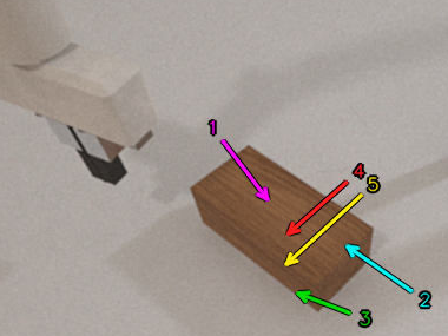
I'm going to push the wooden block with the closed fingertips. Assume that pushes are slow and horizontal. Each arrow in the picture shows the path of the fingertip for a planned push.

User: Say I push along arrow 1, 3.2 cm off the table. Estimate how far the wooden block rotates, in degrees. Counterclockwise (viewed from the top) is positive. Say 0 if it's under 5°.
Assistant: 0
